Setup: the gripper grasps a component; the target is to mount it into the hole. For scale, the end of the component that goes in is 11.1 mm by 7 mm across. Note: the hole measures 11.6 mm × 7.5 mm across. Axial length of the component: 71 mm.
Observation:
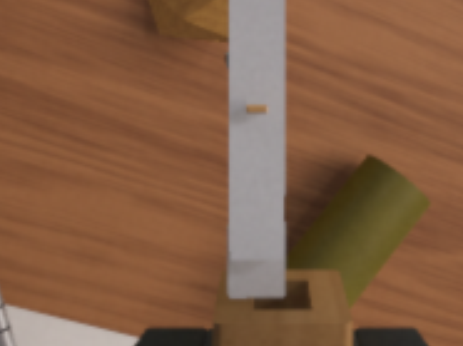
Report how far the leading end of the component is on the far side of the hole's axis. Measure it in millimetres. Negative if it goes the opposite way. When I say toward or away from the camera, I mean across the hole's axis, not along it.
-0.6

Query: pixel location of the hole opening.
(281, 294)

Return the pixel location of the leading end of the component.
(256, 284)

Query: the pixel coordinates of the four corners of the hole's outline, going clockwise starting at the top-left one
(253, 280), (307, 279), (312, 309), (251, 310)

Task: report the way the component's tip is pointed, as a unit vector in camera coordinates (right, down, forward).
[0.00, 1.00, 0.08]

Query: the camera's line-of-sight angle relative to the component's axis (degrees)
71.7

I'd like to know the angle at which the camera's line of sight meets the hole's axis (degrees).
71.0

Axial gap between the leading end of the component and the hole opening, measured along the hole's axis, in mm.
1.5 mm

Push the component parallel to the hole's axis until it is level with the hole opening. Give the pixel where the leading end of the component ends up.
(256, 295)

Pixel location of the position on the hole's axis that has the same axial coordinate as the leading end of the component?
(281, 282)
